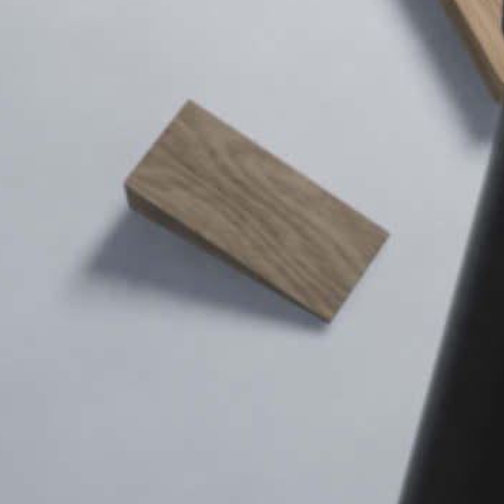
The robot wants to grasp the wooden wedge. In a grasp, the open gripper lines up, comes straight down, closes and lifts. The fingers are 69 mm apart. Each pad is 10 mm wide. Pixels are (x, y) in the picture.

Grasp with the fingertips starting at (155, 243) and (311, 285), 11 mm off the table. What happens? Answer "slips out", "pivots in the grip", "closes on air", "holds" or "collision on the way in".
slips out
